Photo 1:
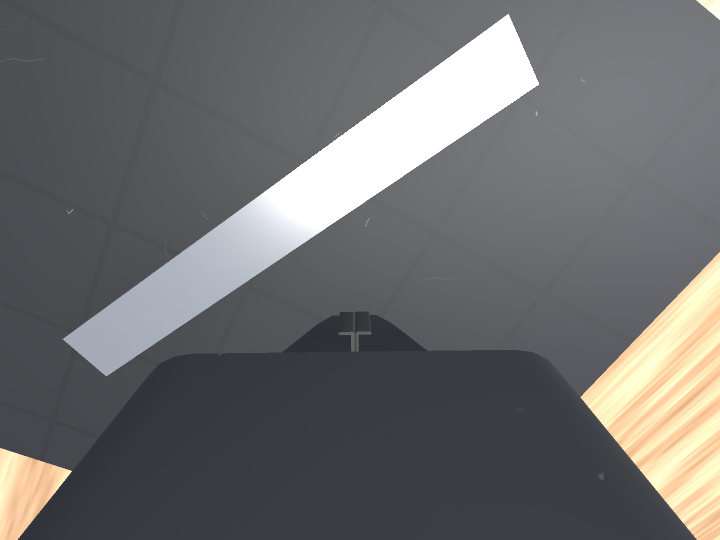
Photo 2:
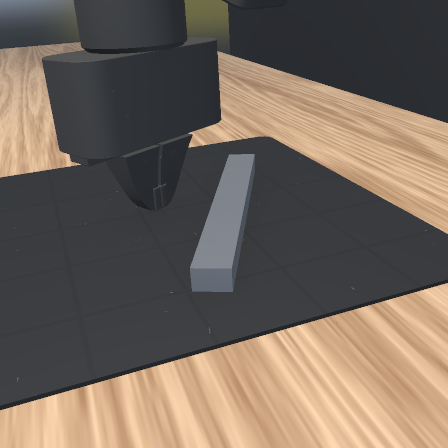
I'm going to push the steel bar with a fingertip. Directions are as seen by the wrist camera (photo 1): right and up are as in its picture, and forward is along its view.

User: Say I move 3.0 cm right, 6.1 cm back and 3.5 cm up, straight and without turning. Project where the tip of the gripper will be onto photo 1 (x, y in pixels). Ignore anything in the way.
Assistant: (475, 226)

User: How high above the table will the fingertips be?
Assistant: 5.1 cm

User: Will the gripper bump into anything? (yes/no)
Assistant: no

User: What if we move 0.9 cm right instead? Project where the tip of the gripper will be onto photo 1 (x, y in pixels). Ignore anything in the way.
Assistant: (377, 330)

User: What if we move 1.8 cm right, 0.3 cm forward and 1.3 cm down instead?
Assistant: (397, 360)
